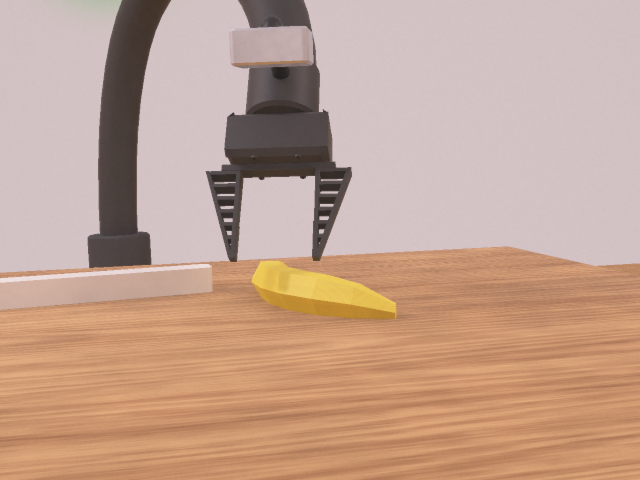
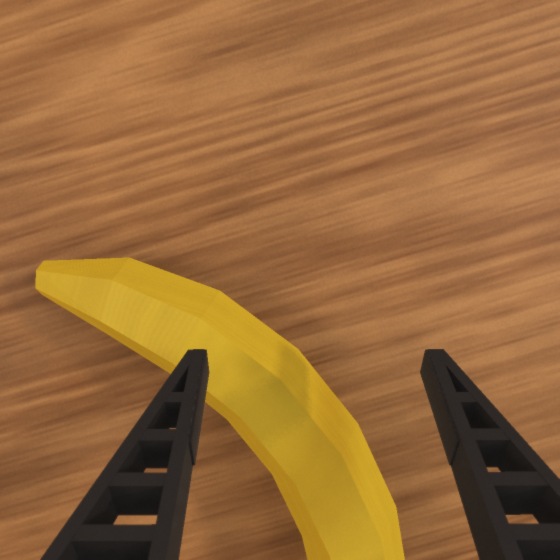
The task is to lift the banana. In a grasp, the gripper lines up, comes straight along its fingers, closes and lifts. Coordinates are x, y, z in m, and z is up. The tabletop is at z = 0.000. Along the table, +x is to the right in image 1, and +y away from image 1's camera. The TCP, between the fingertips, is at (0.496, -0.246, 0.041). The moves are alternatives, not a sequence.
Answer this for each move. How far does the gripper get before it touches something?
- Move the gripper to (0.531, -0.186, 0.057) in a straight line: All the way
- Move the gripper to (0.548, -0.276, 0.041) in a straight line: All the way
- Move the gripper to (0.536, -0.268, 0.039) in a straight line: All the way
